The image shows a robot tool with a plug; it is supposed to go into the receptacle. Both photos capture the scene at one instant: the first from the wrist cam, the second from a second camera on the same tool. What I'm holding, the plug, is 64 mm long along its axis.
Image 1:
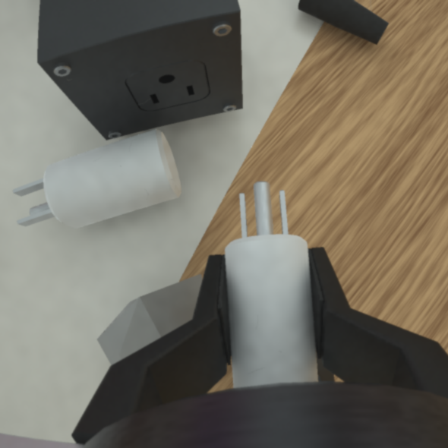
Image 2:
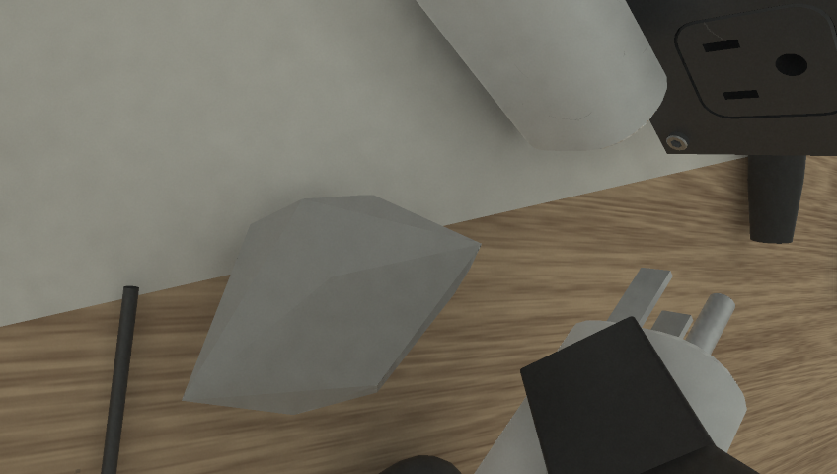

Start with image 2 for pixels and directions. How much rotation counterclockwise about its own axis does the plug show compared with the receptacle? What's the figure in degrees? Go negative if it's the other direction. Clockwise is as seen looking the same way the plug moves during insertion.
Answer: 2
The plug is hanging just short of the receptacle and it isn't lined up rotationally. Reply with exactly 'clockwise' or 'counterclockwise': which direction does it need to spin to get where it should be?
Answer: clockwise
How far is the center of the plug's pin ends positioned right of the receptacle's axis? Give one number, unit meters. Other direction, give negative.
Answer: 0.0094
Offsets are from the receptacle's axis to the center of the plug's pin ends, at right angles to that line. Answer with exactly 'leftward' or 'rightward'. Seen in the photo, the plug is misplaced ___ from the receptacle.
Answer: rightward
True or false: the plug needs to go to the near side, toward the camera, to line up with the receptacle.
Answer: True
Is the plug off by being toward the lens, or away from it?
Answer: Away from the lens, 20.4 mm.
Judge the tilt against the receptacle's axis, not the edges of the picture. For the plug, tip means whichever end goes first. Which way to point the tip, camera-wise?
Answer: Toward the camera.
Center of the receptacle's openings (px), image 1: [169, 87]
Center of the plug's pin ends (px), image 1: [261, 189]
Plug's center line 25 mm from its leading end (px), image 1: [267, 269]
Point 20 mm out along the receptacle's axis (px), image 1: [179, 141]
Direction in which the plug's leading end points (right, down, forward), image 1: [-0.07, -0.97, 0.21]
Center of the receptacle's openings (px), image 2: [757, 68]
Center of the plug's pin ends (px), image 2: [692, 296]
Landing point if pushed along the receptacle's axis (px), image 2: [770, 148]
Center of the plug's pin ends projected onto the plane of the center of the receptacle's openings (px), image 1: [235, 78]
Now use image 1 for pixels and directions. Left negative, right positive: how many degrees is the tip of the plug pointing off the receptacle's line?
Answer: 9°
